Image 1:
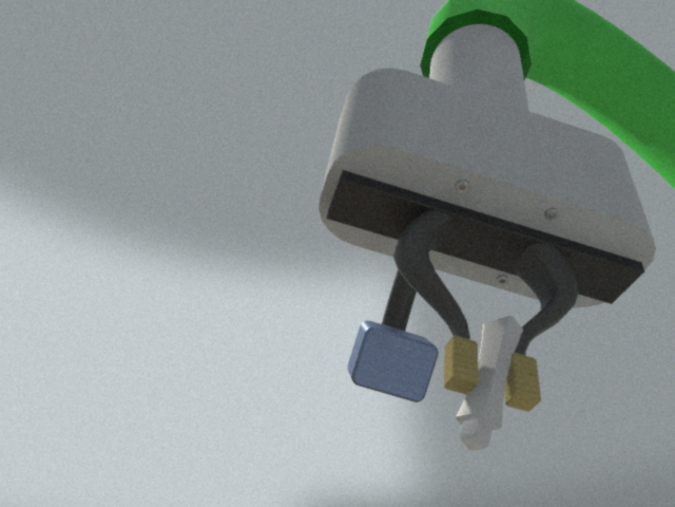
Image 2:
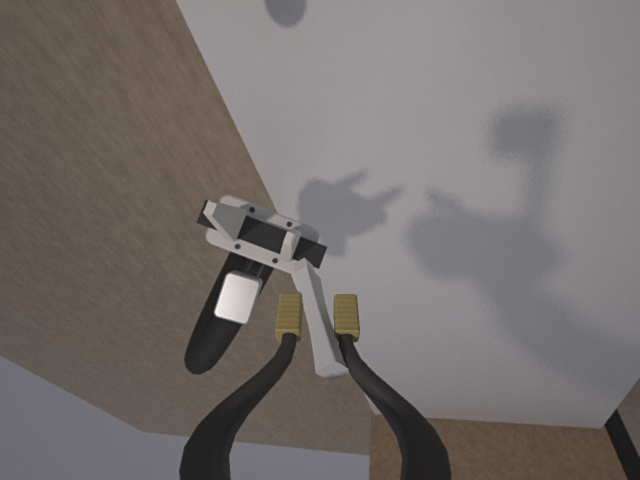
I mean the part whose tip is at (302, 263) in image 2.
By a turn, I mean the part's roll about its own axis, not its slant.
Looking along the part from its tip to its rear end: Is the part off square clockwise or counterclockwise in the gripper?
clockwise

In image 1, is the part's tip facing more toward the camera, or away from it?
toward
